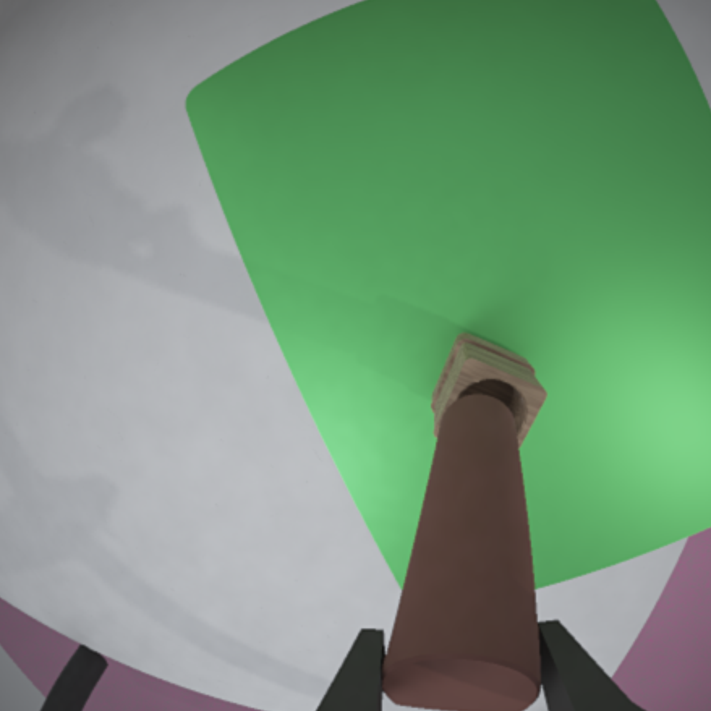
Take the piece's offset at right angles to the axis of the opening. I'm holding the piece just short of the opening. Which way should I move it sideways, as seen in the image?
Right.

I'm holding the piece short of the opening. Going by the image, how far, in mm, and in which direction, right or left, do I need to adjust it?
7 mm, right

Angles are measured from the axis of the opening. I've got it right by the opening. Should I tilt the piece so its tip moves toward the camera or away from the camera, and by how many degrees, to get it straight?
Tip away from the camera, 2°

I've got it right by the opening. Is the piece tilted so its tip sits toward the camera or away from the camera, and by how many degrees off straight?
Tip toward the camera, 2°

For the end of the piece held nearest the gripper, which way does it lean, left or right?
left

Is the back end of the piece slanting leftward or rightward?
It slants leftward.

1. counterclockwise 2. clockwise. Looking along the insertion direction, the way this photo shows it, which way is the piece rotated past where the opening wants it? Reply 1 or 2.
1

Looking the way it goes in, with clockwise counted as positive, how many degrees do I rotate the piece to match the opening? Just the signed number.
+22

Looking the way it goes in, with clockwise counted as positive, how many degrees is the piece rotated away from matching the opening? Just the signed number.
-22
